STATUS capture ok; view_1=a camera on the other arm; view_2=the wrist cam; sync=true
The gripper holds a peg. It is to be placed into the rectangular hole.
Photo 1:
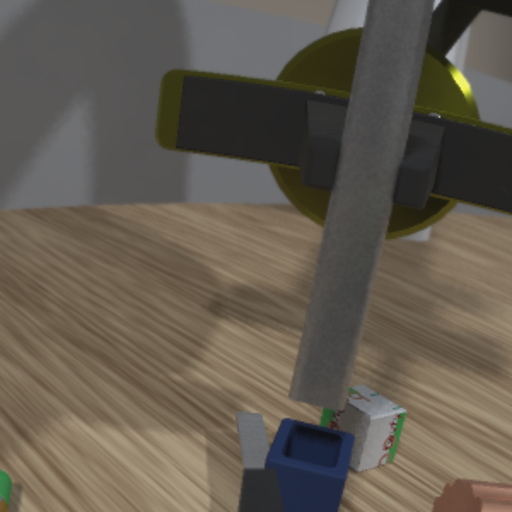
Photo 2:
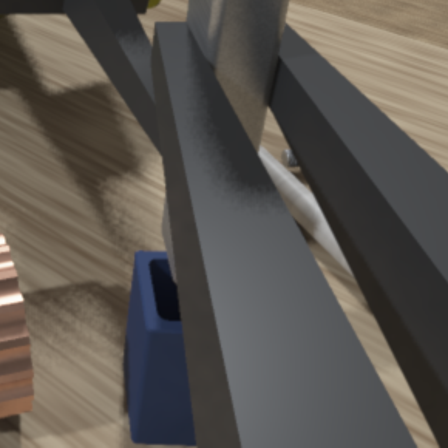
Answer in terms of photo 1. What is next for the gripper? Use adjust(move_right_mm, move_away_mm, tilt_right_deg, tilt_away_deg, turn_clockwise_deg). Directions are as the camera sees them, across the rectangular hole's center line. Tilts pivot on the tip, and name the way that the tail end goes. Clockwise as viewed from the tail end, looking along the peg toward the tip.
adjust(1.3, -1.4, -1, -2, 3)
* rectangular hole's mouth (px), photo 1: (313, 445)
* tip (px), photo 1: (318, 391)
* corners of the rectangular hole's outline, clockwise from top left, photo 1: (292, 423), (343, 435), (335, 469), (279, 455)
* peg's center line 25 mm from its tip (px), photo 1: (345, 273)
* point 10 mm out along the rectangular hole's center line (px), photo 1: (322, 402)
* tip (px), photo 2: (195, 253)
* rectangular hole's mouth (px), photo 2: (180, 288)
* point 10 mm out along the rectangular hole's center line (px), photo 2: (186, 253)
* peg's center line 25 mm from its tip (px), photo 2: (211, 154)
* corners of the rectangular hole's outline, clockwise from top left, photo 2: (147, 258), (201, 259), (217, 322), (158, 320)
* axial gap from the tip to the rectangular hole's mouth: 11.5 mm
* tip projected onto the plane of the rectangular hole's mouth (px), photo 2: (188, 294)
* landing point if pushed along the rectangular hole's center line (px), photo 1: (307, 441)
